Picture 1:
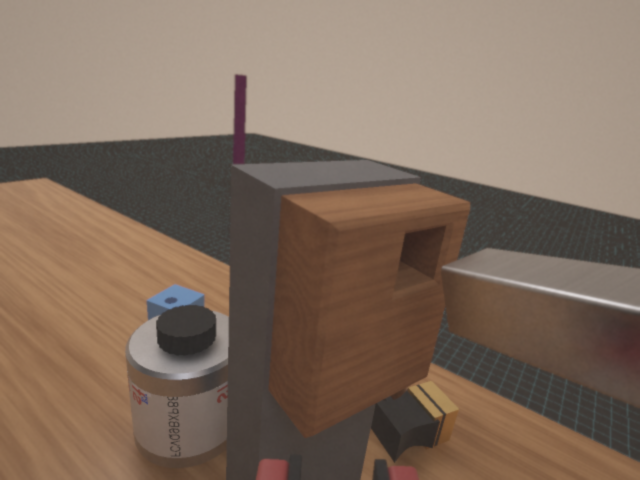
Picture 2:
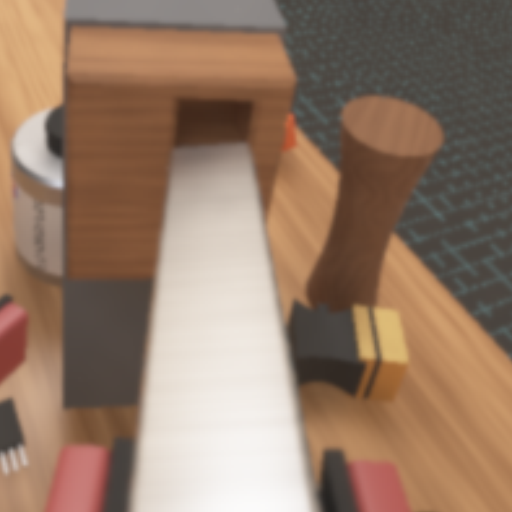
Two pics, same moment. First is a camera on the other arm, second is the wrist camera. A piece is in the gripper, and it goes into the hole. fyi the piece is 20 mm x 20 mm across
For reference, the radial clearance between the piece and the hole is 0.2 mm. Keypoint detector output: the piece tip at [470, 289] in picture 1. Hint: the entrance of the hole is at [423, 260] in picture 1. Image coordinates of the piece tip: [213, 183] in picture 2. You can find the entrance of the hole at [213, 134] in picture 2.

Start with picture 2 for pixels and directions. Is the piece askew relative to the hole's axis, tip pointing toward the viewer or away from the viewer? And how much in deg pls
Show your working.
If it were straight, the piece would be seen about 42° from end-on
It's seen about 24° from end-on
Its tail end leans 42 - 24 = 18° toward the viewer, so its tip points away from the viewer
Final answer: away, 18°
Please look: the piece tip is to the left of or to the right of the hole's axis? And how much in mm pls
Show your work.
Tip at [213, 183], hole at [213, 134]
Gap along the axis ≈ 19.6 mm
Pushed straight in, it lands at [204, 135]
Its miss has a component of 9.1 px to the left
Scale that way ≈ 3.69 px/mm
Offset = 9.1 / 3.69 = 2.5 mm
Final answer: left, 2.5 mm
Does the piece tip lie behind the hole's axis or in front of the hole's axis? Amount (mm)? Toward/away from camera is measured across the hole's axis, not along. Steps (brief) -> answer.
Picture 2: tip at [213, 183], hole at [213, 134]
Picture 1: tip at [470, 289], hole at [423, 260]
Let g be the gap along the axis, d the offset away from picture 2's camera, and s the offset to the right in picture 2
s ≈ -2.5 mm
In picture 2 it looks 11.7 mm out along the axis: 0.62 g + 0.79 d + 0.01 s = 11.7
In picture 1 it looks 1.4 mm across the axis (down is positive): 0.74 d - 0.67 s = 1.4
Solving: g = 19.4 mm, d = -0.4 mm
Final answer: in front, 0.4 mm
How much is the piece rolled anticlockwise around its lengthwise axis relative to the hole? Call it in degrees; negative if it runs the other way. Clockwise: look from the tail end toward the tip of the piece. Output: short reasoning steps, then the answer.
Across its tip, its midline runs from [172, 186] to [253, 180]
Matched to the hole, that would run from [172, 180] to [253, 186]
So it's rolled about 9° anticlockwise
Final answer: 9
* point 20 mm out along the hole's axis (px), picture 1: [476, 288]
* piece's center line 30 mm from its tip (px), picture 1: [578, 317]
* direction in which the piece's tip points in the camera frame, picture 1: [-0.47, -0.10, 0.88]
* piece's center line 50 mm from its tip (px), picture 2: [217, 298]
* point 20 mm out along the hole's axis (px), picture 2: [223, 183]
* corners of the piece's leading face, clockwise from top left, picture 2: [169, 148], [251, 142], [255, 217], [175, 223]
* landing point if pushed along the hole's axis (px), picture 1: [418, 262]
